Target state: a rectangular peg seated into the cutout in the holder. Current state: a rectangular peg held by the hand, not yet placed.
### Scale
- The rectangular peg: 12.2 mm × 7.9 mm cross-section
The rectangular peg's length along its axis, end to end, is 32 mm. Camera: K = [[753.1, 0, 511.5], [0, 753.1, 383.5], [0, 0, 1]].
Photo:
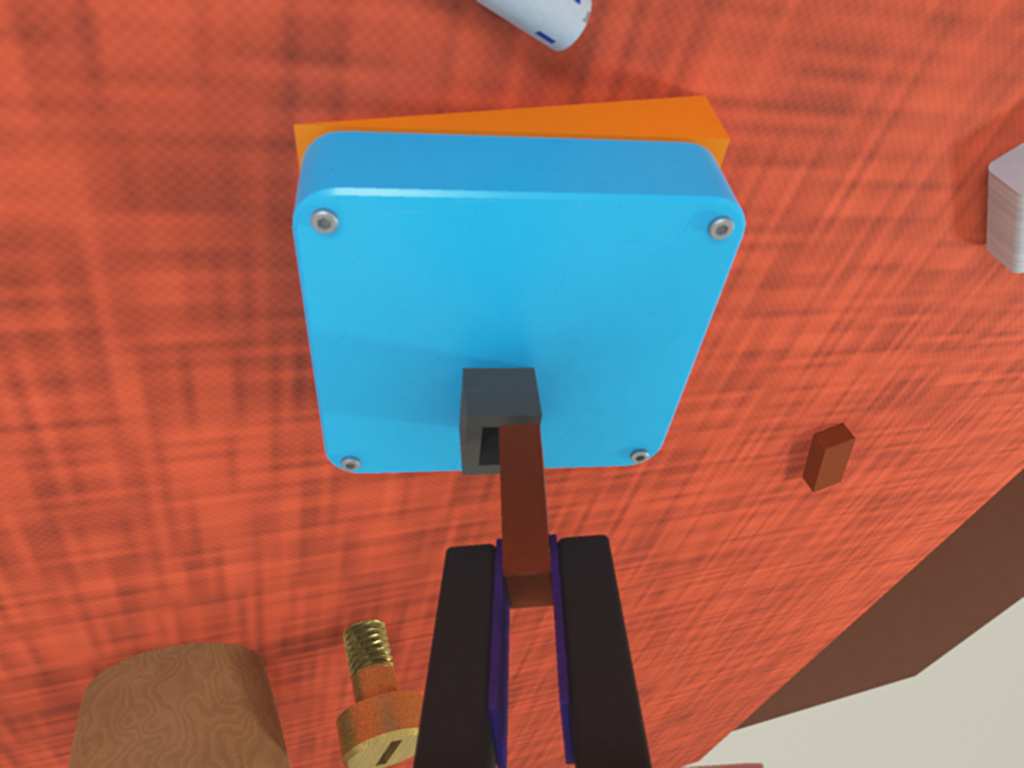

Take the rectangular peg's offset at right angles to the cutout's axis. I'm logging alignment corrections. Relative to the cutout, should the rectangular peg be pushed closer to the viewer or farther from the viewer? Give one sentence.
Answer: It should be pushed farther from the viewer.

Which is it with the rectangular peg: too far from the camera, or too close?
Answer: Too close to the camera, 4 mm.

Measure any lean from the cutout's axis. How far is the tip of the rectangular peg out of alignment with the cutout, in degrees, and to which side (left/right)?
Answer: 4 degrees, right

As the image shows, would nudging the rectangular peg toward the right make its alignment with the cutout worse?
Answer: Yes

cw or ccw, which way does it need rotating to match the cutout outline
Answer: cw

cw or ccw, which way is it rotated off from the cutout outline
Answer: ccw

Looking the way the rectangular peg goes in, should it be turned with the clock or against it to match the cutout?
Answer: With it
